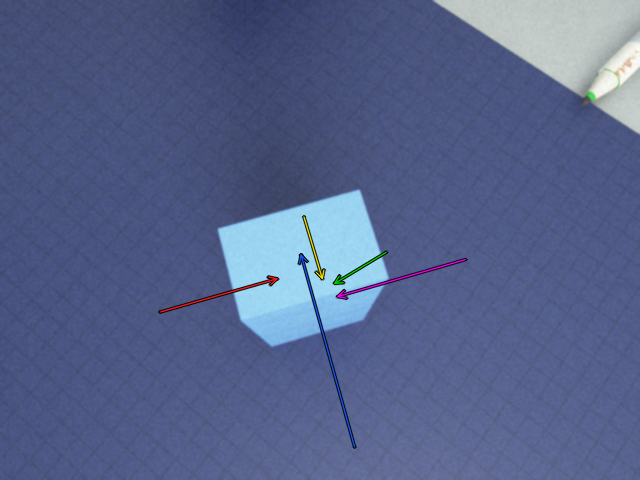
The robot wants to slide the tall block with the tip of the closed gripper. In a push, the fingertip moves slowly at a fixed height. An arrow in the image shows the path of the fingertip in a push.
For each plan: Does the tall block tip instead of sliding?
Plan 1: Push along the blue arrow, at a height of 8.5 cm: Yes.
